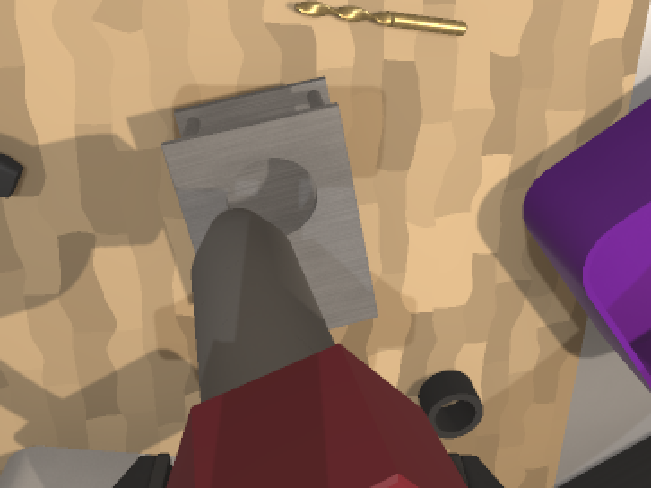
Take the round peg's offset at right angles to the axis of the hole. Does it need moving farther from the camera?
No.

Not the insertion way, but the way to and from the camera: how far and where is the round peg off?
8.7 mm too far from the camera

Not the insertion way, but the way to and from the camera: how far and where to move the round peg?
8.7 mm closer to the camera

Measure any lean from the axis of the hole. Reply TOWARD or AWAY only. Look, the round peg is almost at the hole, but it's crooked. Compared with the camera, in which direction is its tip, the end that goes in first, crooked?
AWAY

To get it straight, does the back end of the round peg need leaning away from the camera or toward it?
Away from the camera

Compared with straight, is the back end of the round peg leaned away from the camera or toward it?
Toward the camera

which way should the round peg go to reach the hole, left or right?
right

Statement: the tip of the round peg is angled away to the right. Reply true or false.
false
